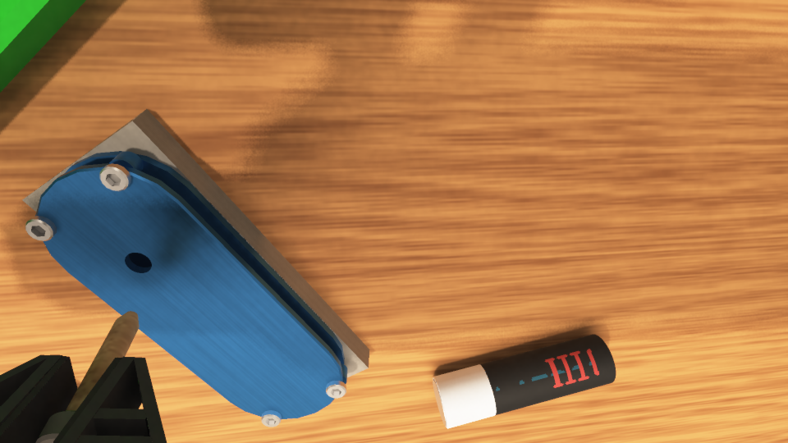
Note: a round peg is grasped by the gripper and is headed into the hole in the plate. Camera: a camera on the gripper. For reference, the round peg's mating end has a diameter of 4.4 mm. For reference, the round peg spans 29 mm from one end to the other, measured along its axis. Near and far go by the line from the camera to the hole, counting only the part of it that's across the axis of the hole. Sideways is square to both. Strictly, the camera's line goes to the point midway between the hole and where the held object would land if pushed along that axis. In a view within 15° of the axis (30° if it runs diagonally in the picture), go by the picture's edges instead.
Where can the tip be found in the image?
[131, 315]
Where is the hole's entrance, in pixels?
[138, 262]
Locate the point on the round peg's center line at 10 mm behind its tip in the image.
[111, 353]
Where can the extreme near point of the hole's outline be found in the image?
[143, 254]
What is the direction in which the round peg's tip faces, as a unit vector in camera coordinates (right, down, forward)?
[-0.07, -0.55, 0.83]
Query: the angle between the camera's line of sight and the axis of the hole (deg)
44
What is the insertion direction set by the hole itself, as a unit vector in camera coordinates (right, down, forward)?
[-0.03, -0.53, 0.85]
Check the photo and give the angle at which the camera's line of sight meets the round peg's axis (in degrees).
48
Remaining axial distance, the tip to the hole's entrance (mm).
8.2 mm
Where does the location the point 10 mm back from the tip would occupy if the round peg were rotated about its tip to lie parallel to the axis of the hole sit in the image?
[108, 353]
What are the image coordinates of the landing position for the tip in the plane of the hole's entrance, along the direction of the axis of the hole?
[148, 288]
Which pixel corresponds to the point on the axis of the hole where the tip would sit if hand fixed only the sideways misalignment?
[120, 288]
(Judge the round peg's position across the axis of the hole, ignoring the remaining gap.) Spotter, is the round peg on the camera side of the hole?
No
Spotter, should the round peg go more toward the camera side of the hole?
Yes
